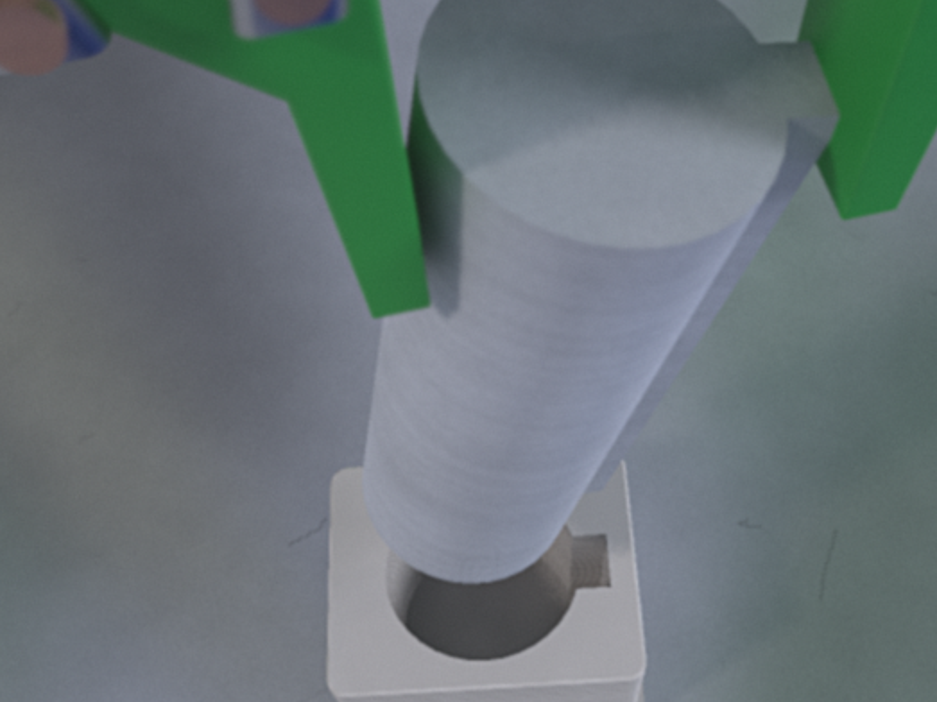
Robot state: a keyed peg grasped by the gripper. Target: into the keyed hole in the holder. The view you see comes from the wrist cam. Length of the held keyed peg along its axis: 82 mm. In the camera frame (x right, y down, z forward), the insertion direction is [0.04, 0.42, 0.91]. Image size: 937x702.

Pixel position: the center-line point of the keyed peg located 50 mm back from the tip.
x=531, y=302
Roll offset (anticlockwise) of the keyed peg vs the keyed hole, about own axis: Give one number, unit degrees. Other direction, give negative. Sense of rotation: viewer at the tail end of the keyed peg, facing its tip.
+10
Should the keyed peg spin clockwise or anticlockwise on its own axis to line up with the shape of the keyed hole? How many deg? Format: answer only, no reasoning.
clockwise, 10°
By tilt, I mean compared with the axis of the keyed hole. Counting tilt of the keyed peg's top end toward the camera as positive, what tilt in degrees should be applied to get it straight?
-5°
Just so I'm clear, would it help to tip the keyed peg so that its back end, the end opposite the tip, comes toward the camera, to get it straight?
No
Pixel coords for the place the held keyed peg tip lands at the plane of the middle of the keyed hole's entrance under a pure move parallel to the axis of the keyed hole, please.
x=476, y=547
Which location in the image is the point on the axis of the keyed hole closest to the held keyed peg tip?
x=472, y=506
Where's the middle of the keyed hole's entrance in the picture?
x=481, y=567
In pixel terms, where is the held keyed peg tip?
x=466, y=484
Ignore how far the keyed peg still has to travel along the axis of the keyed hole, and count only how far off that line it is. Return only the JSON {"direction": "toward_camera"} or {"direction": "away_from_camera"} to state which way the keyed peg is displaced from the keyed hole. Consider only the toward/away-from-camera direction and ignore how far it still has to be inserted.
{"direction": "away_from_camera"}
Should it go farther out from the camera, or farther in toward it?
Farther in toward the camera, 4 mm.
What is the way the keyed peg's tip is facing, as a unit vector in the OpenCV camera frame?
[-0.17, 0.36, 0.92]
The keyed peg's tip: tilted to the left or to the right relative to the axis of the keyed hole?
left
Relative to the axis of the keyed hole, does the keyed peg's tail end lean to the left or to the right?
right
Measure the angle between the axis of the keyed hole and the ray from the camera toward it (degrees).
23°
